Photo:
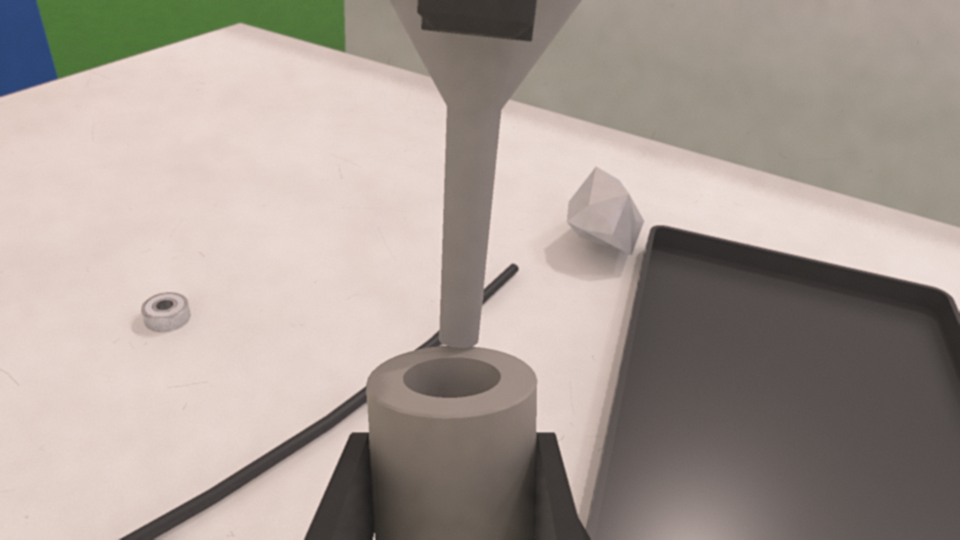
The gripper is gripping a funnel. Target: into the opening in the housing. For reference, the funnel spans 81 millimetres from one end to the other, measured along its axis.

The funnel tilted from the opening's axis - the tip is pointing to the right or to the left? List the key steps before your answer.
Tip at [458, 339]
50 mm back along its center line: [475, 84]
If it were straight, that would be at [454, 83]
The difference has a component of 21.0 px to the right
At about 5.5 px/mm, that's 21.0 / 5.5 = 3.8 mm
Its tail end leans asin(3.8 / 50) = 4° that way, so its tip points to the left
Final answer: left
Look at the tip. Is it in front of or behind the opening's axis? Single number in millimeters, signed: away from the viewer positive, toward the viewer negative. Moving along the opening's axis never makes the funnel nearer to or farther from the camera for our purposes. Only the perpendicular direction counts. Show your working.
Tip at [458, 339], opening at [452, 376]
Gap along the axis ≈ 1.1 mm
Pushed straight in, it lands at [458, 344]
Its miss has a component of 31.1 px away from the viewer
Scale that way ≈ 2.03 px/mm
Offset = 31.1 / 2.03 = 15.3 mm
Final answer: +15.3
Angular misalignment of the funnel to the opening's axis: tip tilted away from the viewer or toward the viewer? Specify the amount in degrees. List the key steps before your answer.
If it were straight, the funnel would be seen about 69° from end-on
It's seen about 67° from end-on
Its tail end leans 69 - 67 = 2° toward the viewer, so its tip points away from the viewer
Final answer: away, 2°
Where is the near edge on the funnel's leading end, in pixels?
[458, 347]
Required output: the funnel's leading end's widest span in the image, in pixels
40 px
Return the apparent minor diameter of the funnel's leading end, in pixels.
16 px
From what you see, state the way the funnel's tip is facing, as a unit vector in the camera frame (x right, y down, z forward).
[-0.07, 0.95, 0.30]
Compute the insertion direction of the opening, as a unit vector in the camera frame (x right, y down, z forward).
[0.01, 0.96, 0.27]
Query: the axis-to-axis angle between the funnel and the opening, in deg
5°
